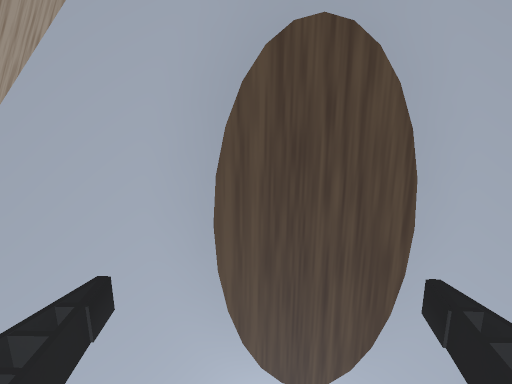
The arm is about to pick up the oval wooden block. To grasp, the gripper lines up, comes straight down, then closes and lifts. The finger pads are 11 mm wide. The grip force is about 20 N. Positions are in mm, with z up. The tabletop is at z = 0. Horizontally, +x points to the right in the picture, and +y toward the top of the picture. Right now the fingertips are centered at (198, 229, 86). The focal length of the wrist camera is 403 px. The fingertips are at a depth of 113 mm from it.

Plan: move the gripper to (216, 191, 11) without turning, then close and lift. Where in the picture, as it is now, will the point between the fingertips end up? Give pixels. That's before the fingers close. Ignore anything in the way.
(304, 281)

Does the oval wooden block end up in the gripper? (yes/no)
yes
